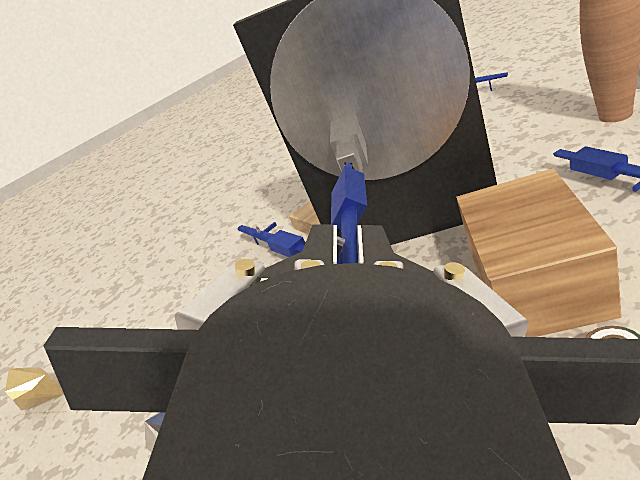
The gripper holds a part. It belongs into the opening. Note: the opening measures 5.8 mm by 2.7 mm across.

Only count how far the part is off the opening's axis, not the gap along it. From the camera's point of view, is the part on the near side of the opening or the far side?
The near side.

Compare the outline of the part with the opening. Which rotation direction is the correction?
Counterclockwise

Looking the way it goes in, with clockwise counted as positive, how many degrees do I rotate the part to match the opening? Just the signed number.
-43

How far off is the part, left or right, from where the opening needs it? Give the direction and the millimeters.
1.0 mm left

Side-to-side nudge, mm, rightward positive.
1.0 mm
